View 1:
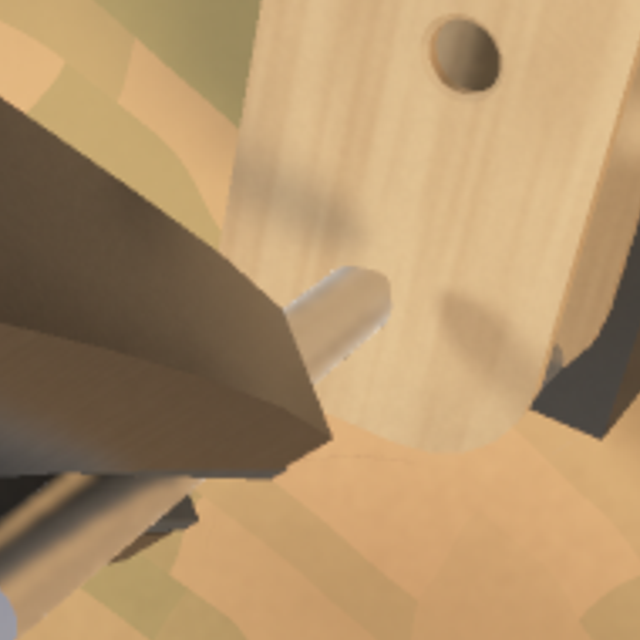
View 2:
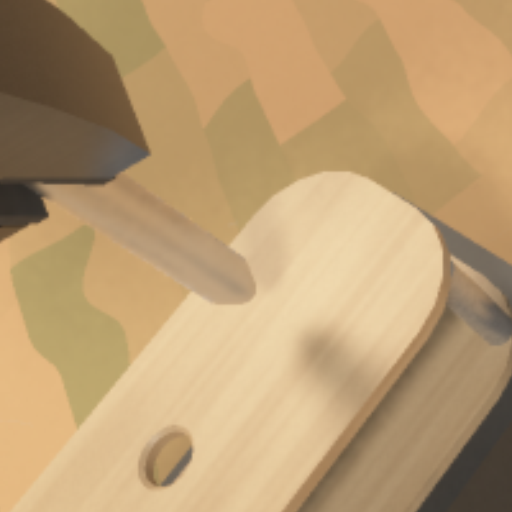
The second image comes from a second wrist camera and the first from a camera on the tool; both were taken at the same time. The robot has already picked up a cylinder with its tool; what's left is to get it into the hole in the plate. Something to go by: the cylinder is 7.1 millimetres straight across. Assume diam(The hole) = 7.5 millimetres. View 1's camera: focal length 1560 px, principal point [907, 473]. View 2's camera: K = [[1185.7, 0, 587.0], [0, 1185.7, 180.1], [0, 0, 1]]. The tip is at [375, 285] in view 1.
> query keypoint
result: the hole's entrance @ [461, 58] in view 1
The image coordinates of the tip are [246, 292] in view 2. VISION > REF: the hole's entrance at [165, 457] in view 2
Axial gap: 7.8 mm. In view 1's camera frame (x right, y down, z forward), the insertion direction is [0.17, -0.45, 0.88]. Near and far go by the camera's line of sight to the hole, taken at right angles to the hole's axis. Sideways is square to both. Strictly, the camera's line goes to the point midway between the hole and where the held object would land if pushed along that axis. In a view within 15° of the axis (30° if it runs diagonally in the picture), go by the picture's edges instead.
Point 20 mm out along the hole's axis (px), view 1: [366, 107]
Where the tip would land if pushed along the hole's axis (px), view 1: [410, 259]
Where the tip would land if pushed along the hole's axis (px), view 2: [280, 316]
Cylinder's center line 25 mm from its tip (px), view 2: [109, 201]
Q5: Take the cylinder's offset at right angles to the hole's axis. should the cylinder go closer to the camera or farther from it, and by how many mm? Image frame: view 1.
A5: closer to the camera, 19 mm
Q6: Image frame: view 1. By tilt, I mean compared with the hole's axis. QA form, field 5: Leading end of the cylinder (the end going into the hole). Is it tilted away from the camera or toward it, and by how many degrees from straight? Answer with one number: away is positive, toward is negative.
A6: 3°
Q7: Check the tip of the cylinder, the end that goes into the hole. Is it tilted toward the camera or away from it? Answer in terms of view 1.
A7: Away from it
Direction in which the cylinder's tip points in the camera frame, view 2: [0.41, 0.49, 0.77]
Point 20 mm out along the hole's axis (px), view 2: [57, 405]
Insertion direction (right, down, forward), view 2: [0.36, 0.49, 0.79]
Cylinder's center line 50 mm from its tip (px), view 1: [86, 515]
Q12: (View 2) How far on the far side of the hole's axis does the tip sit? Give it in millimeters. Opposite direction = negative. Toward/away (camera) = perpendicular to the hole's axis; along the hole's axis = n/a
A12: -3
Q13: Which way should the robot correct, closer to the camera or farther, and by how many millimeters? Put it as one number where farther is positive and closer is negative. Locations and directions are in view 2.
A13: +3 mm
